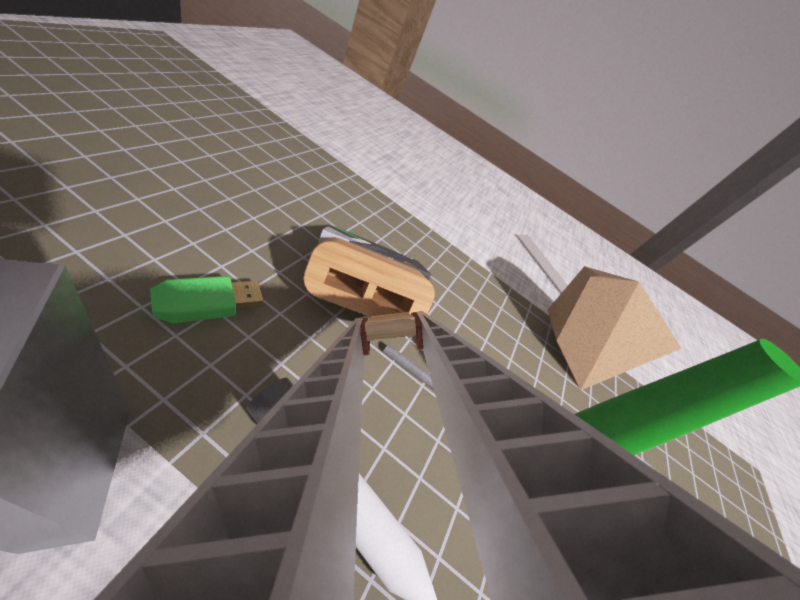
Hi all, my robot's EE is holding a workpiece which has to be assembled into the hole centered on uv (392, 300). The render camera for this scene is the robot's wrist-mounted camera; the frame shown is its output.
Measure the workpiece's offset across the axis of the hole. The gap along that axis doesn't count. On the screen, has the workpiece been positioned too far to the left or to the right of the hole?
It has been positioned too far to the left.

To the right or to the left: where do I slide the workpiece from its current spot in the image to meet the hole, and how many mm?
To the right, 4.0 mm

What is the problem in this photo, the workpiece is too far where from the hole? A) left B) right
A

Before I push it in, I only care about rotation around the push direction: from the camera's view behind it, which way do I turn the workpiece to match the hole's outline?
Clockwise

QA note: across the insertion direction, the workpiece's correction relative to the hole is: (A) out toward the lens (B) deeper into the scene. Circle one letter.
A

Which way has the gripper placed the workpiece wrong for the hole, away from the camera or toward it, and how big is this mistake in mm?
Away from the camera, 8.7 mm.

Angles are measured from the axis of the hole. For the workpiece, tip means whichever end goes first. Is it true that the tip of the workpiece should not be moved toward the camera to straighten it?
No
